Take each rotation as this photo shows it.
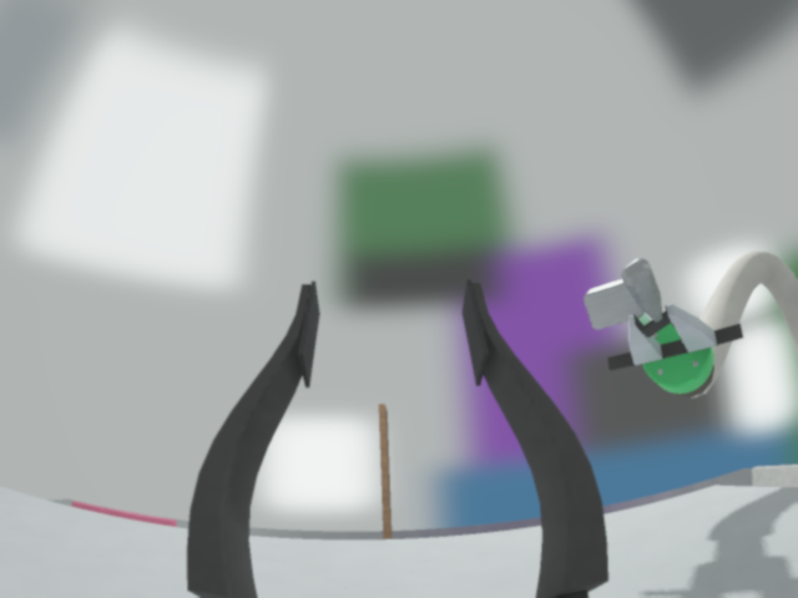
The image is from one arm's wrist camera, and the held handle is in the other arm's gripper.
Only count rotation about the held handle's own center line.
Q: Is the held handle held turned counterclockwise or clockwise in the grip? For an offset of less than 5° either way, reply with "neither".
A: Counterclockwise

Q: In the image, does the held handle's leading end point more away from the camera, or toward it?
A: Toward
